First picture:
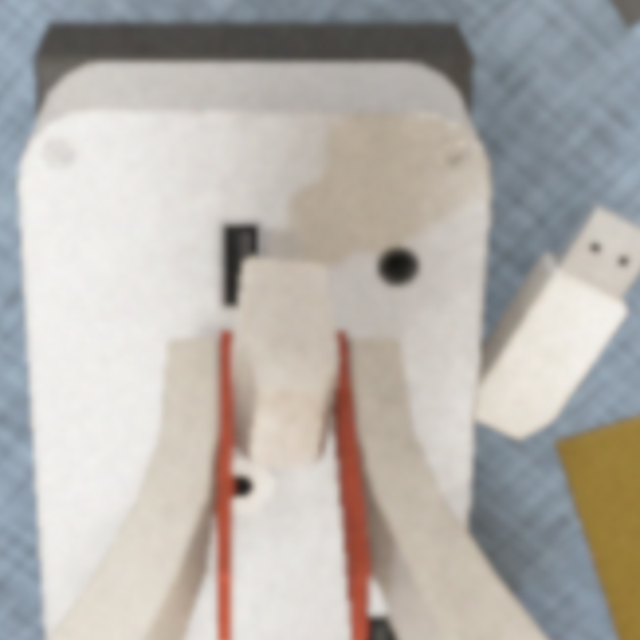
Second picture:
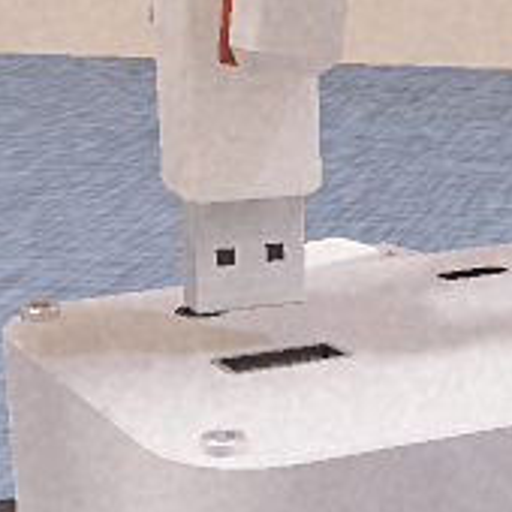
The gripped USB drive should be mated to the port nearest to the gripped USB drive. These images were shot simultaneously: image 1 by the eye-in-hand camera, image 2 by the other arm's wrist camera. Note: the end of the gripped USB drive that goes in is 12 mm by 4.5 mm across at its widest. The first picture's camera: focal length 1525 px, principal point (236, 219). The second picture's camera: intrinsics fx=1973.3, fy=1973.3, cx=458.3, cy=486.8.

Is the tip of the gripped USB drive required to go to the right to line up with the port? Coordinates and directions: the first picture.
no
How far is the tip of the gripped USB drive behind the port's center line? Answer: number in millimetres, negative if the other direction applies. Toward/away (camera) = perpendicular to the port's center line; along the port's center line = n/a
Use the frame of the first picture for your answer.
-1.5
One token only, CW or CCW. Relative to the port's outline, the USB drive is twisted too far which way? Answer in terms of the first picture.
CW
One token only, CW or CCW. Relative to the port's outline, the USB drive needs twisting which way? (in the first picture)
CCW
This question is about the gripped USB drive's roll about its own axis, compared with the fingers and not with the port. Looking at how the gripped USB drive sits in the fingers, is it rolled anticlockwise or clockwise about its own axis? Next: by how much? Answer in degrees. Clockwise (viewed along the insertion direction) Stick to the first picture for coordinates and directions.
5.8 degrees clockwise
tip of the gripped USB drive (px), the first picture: (277, 270)
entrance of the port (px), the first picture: (240, 266)
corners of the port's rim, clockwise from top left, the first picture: (221, 224), (259, 224), (258, 308), (221, 308)
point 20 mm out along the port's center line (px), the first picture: (240, 333)
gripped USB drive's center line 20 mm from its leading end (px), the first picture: (281, 339)
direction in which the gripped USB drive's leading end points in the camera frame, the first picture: [0.00, -0.39, 0.92]
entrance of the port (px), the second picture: (281, 357)
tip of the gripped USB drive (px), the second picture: (245, 303)
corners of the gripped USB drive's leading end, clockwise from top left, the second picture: (183, 304), (293, 292), (307, 302), (196, 315)
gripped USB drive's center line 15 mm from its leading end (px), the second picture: (240, 160)
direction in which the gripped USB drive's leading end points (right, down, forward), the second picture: [0.00, 0.94, 0.35]
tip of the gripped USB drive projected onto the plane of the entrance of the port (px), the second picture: (247, 348)
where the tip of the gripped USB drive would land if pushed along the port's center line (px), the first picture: (276, 255)
